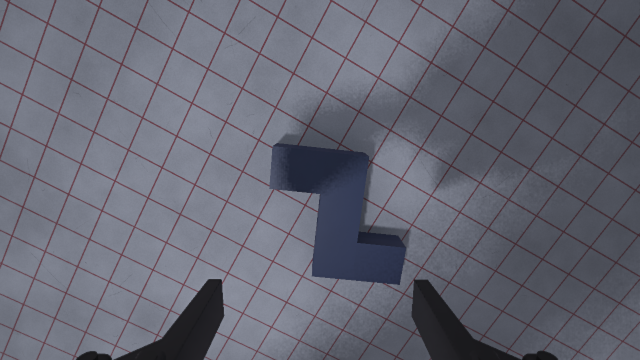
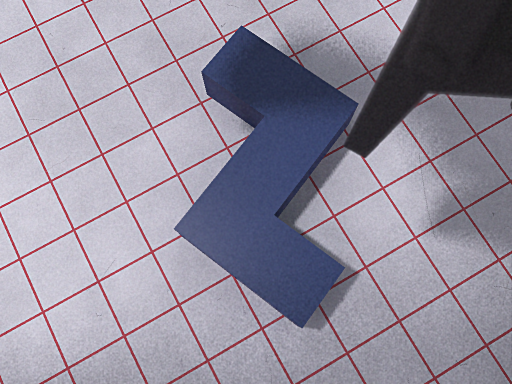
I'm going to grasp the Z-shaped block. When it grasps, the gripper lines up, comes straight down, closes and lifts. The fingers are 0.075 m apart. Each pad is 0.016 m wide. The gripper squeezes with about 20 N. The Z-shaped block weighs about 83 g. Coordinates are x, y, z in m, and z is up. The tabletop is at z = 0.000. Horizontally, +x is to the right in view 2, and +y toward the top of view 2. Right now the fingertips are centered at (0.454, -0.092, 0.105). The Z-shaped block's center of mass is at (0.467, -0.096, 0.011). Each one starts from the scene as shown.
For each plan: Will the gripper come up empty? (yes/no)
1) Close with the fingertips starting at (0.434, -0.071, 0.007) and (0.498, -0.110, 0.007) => no
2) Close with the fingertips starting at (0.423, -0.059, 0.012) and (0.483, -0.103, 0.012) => no
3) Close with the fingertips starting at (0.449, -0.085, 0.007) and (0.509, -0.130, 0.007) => no
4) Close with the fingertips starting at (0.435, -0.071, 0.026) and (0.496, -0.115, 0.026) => yes
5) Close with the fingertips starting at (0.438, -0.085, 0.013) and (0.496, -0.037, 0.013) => no
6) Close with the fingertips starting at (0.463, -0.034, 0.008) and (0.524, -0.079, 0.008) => yes
